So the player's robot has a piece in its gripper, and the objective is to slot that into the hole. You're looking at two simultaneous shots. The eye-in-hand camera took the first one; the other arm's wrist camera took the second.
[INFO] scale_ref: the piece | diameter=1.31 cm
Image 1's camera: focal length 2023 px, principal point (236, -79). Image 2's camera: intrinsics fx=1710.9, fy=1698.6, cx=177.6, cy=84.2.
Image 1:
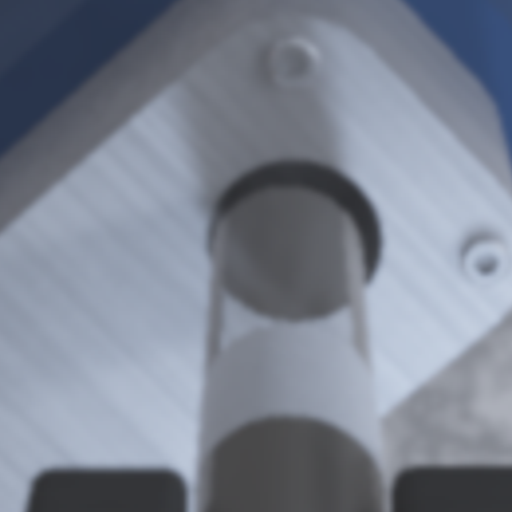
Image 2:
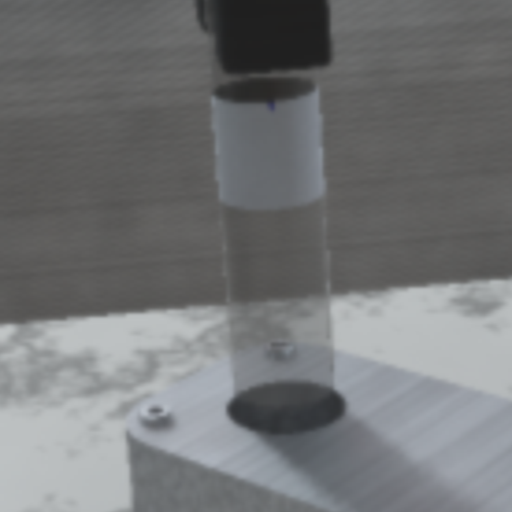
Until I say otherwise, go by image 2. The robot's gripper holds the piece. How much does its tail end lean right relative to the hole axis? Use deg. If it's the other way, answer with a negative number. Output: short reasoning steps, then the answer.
Tip at (284, 391)
30 mm back along its center line: (270, 171)
If it were straight, that would be at (270, 172)
The difference has a component of 0.5 px left
At about 8.02 px/mm, that's 0.5 / 8.02 = 0.1 mm
Its tail end leans asin(0.1 / 30) = 0° that way
Answer: 0
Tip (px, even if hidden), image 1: (286, 251)
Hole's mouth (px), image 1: (294, 241)
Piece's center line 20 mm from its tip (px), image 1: (288, 359)
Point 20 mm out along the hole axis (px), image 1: (292, 346)
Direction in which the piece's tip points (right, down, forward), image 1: [0.02, -0.26, 0.96]
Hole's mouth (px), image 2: (286, 406)
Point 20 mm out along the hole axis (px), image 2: (277, 263)
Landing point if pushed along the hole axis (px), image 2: (285, 409)
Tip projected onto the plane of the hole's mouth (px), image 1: (287, 239)

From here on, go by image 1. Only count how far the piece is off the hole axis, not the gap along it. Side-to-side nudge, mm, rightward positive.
0.7 mm

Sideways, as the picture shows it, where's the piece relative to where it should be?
Too far left
